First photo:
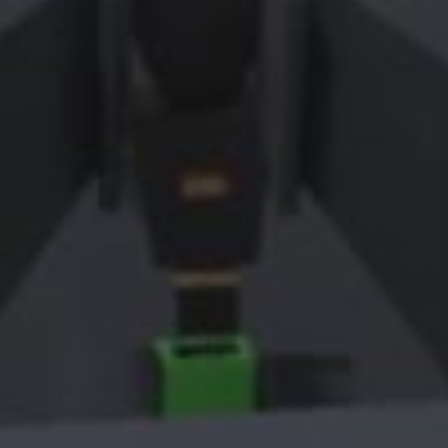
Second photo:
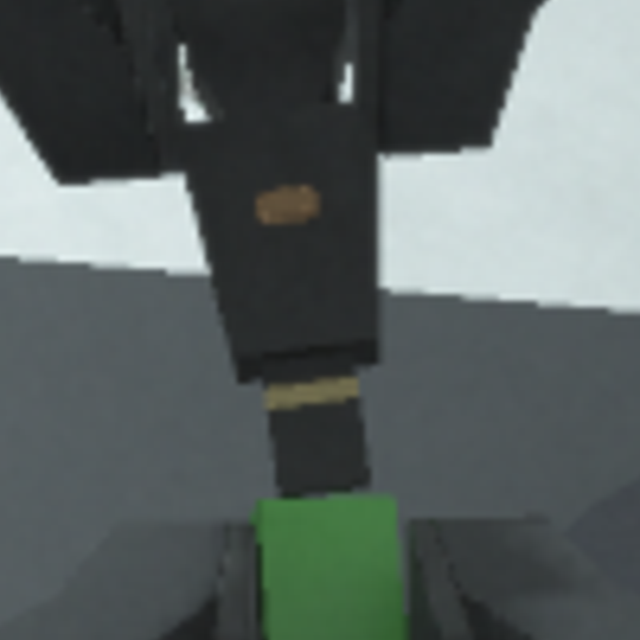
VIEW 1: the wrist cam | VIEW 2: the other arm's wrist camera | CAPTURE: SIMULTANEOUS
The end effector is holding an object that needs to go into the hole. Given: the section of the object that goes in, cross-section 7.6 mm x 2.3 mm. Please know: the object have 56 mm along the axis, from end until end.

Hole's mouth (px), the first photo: (205, 350)
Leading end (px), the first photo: (208, 333)
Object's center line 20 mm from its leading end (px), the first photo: (203, 183)
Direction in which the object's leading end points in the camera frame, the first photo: [0.04, 0.96, 0.29]
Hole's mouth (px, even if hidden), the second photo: (321, 506)
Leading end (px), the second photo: (325, 491)
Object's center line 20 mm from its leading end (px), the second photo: (294, 258)
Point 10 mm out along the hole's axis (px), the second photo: (312, 386)
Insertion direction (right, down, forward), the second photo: [0.07, 0.98, -0.19]
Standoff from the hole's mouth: 1.5 mm
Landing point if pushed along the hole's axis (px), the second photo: (326, 509)
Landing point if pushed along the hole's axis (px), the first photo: (208, 344)

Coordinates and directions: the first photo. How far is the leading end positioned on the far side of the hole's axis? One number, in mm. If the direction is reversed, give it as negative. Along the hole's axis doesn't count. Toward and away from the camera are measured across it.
+1.4

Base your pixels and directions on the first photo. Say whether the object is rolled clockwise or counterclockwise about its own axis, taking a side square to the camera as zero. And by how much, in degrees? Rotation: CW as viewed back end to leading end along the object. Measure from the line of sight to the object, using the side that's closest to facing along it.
Can't tell exactly from this view: somewhere between 8 degrees clockwise and 25 degrees counterclockwise. A closer look or another angle would help.

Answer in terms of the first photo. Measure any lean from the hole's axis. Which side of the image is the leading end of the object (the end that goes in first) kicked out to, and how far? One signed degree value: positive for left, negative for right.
-3°

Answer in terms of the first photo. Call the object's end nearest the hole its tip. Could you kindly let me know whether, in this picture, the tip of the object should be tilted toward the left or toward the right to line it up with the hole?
The tip should be tilted toward the left.

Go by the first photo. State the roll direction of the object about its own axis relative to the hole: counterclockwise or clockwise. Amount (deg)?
Can't tell exactly from this view: somewhere between 30 degrees clockwise and 3 degrees counterclockwise. I'd look again from closer, or from another side.

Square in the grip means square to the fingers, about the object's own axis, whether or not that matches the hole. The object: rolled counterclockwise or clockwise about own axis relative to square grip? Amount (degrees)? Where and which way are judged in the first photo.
Can't tell exactly from this view: probably between 21 degrees clockwise and 12 degrees counterclockwise. A closer look or another angle would help.

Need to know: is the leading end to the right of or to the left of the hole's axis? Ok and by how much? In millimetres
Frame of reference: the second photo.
0.4 mm right
